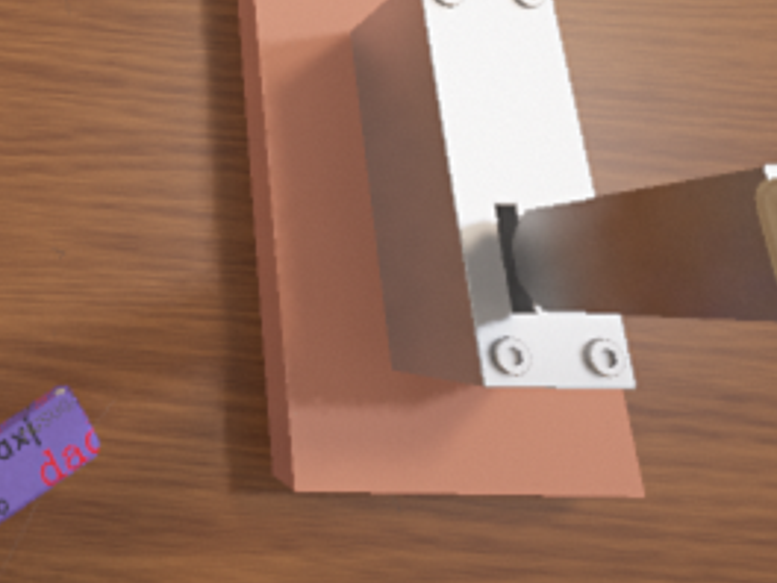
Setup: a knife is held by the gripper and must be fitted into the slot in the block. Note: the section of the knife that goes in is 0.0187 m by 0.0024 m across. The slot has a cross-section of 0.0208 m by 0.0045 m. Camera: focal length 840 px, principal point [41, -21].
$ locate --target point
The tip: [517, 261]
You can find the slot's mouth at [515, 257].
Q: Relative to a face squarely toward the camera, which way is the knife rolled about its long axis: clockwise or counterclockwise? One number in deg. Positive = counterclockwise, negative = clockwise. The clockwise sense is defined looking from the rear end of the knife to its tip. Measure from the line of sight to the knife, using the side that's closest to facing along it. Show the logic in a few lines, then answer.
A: Across its tip, its midline runs from [514, 242] to [520, 280]
Square to the camera, that would run from [512, 242] to [522, 280]
So it's rolled about 5° clockwise
Final answer: -5
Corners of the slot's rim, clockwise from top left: [494, 203], [516, 203], [536, 313], [513, 313]
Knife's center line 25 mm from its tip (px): [594, 256]
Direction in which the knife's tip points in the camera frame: [0.01, 0.35, 0.94]
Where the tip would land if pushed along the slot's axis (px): [517, 261]
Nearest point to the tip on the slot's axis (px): [515, 257]
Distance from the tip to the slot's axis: 0.8 mm
